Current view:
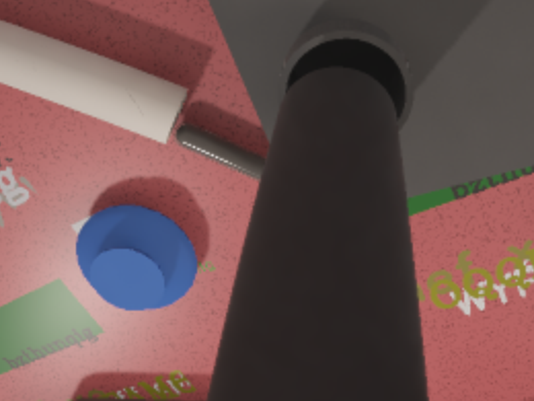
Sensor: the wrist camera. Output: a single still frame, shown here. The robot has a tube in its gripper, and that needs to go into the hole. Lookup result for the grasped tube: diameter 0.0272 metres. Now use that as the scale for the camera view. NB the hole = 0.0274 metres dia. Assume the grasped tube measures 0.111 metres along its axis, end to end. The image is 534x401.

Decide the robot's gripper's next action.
Move the tube 0.0020 m right and 0.0059 m towards the camera. Then slide it straight in.
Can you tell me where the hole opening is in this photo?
(345, 95)
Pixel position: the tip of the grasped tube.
(337, 122)
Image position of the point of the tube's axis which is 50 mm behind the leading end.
(328, 247)
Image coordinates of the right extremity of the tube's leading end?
(396, 123)
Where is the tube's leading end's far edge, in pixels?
(337, 174)
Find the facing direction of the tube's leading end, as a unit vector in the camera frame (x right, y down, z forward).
[0.02, -0.65, 0.76]
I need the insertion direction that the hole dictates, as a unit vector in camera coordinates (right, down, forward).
[-0.01, -0.65, 0.76]
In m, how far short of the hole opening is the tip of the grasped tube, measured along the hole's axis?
0.0022 m
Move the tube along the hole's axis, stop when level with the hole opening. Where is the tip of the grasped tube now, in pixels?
(337, 118)
